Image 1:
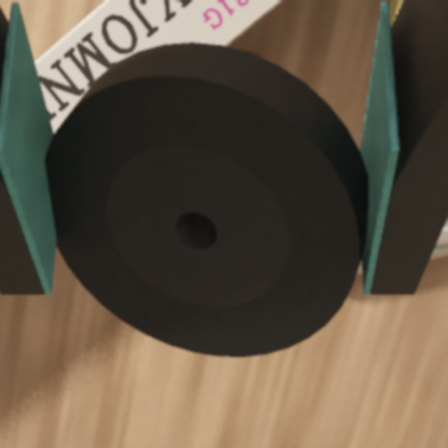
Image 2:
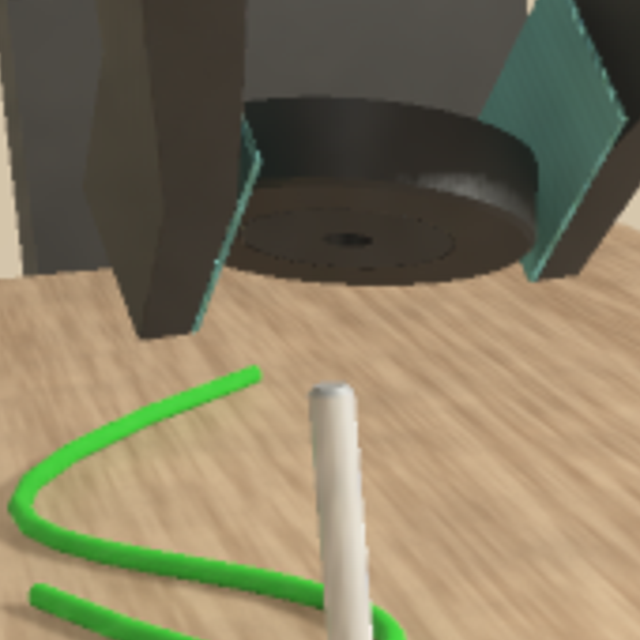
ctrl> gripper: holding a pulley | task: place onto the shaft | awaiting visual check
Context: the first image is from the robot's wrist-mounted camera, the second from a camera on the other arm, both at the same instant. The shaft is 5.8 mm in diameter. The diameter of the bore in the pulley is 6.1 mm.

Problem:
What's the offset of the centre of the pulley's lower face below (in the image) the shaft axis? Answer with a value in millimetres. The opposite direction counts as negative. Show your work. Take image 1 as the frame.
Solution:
Leading end at [217, 191], shaft at [244, 166]
Gap along the axis ≈ 17.5 mm
Pushed straight on, it lands at [221, 165]
Its miss has a component of 0.1 px up in the image
Scale that way ≈ 6.25 px/mm
Offset = 0.1 / 6.25 = 0.0 mm
Final answer: 0.0
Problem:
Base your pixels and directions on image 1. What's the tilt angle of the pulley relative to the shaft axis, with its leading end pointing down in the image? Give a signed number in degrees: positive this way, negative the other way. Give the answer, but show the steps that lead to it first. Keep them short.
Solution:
Leading end at [217, 191]
10 mm back along its center line: [196, 230]
If it were straight, that would be at [215, 208]
The difference has a component of 23.5 px down in the image
At about 7.12 px/mm, that's 23.5 / 7.12 = 3.3 mm
Its back end leans asin(3.3 / 10) = 19° that way, so its leading end points up in the image
Final answer: -19
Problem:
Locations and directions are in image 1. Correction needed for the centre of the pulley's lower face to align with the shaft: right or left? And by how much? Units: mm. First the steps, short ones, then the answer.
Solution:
Leading end at [217, 191], shaft at [244, 166]
Gap along the axis ≈ 17.5 mm
Pushed straight on, it lands at [221, 165]
Its miss has a component of 23.4 px left
Scale that way ≈ 6.24 px/mm
Offset = 23.4 / 6.24 = 3.7 mm
Final answer: right, 3.7 mm
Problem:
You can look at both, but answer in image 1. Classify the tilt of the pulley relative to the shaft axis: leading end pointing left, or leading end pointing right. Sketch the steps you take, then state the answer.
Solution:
Leading end at [217, 191]
10 mm back along its center line: [196, 230]
If it were straight, that would be at [215, 208]
The difference has a component of 19.1 px left
At about 7.25 px/mm, that's 19.1 / 7.25 = 2.6 mm
Its back end leans asin(2.6 / 10) = 15° that way, so its leading end points right
Final answer: right
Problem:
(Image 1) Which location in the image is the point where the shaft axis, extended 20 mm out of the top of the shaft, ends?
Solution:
[243, 195]
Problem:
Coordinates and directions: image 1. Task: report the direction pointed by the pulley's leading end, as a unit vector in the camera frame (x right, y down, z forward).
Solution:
[0.27, -0.68, 0.69]
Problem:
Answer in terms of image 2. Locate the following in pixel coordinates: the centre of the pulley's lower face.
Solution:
[347, 240]
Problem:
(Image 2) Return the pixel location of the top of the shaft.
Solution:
[330, 385]
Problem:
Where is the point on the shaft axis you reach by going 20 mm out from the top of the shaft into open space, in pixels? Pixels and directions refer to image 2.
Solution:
[317, 223]
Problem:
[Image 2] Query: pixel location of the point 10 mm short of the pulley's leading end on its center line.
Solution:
[350, 160]
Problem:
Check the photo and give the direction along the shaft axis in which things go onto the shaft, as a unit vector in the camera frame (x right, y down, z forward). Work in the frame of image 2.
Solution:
[0.04, 0.95, 0.31]
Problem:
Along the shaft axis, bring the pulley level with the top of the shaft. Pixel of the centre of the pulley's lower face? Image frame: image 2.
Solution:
[357, 380]
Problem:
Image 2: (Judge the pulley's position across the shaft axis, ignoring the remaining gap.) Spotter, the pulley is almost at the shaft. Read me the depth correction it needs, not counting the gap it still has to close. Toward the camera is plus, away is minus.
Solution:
+1.5 mm
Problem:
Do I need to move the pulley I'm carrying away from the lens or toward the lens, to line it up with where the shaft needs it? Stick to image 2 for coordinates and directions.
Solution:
I need to move it toward the lens.
